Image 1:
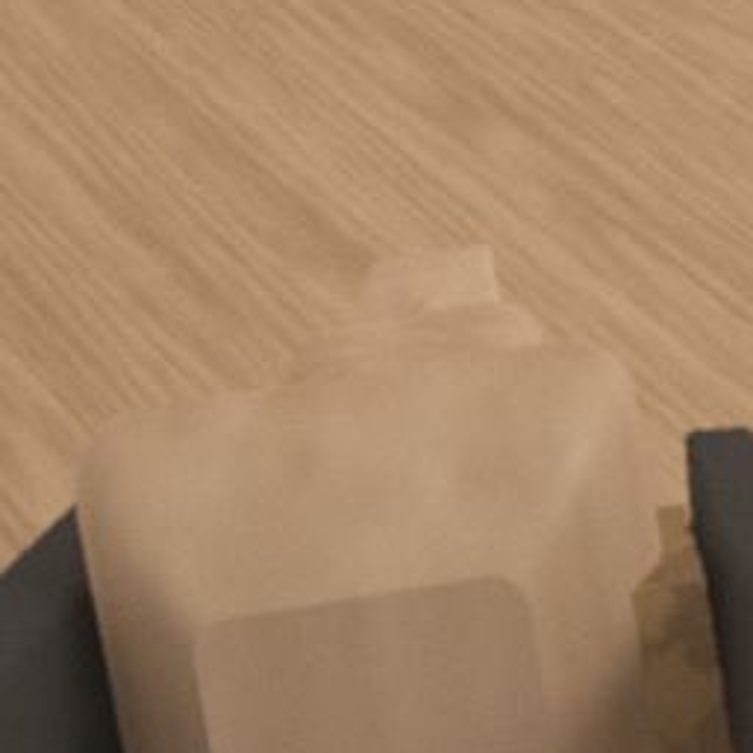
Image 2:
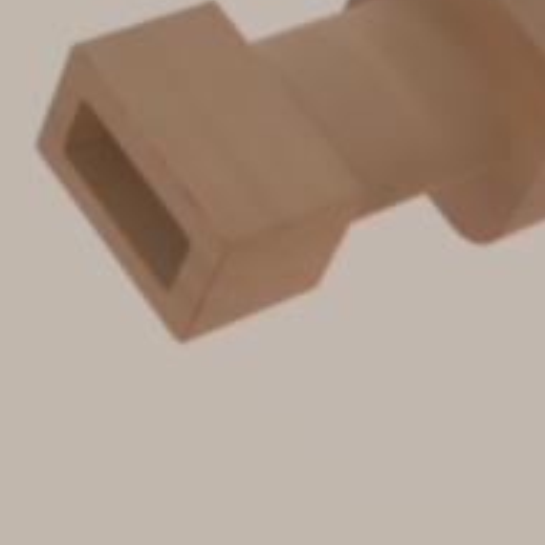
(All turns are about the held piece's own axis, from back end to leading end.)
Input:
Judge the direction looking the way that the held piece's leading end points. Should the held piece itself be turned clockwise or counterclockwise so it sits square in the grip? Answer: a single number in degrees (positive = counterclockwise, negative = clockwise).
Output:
-5.2
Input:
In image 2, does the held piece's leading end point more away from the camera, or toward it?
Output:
Toward
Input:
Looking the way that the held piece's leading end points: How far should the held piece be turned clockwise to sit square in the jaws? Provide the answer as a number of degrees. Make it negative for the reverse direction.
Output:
5.2
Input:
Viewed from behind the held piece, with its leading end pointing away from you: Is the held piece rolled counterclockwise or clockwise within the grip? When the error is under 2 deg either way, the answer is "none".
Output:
Counterclockwise
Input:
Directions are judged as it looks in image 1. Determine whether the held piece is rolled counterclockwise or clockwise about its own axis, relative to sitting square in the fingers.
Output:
Counterclockwise
